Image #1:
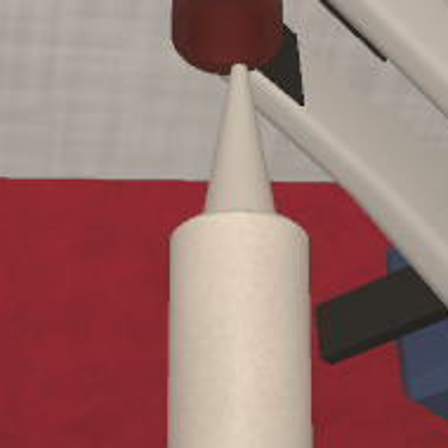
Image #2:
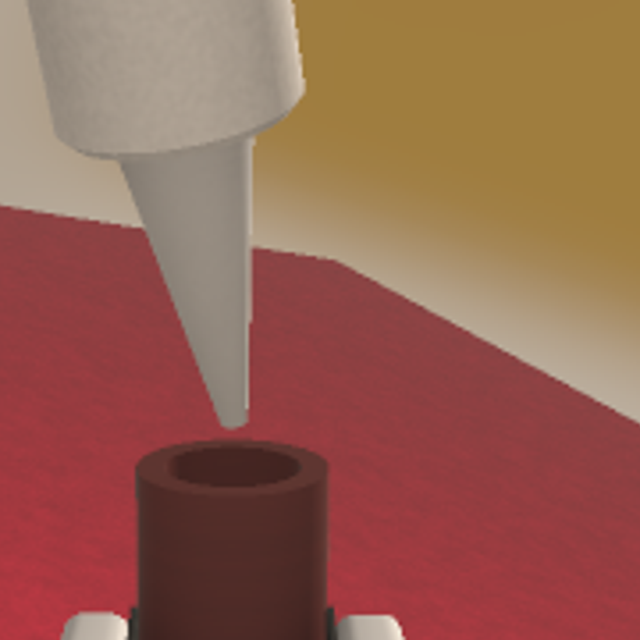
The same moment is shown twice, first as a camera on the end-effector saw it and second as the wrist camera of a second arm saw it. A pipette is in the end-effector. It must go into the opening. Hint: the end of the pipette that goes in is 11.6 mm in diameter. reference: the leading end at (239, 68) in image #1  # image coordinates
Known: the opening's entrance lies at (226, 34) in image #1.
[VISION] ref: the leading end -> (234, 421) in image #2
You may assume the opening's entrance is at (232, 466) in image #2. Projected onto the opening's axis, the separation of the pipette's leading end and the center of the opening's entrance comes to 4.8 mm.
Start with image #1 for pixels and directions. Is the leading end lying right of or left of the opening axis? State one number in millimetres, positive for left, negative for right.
-1.8

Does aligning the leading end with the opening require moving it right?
No

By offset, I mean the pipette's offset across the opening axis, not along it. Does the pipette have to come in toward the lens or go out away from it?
in

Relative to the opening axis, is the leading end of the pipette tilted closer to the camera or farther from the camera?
Closer

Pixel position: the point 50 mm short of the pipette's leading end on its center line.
(239, 389)

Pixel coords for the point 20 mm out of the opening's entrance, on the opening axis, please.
(226, 134)

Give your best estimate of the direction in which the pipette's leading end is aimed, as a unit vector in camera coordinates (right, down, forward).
[0.00, -0.96, 0.29]

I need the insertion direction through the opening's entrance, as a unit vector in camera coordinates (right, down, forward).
[0.00, -0.85, 0.53]

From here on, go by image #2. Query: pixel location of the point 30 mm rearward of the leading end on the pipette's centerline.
(173, 80)

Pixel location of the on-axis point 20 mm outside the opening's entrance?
(233, 238)

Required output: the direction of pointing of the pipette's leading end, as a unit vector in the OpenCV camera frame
[0.17, 0.86, 0.49]

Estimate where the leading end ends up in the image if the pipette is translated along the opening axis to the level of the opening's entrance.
(234, 475)

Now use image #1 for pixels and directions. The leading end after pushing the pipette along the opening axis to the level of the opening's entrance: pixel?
(239, 45)

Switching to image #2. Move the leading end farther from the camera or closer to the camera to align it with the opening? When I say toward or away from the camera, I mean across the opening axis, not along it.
Farther

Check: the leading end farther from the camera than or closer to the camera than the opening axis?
Closer
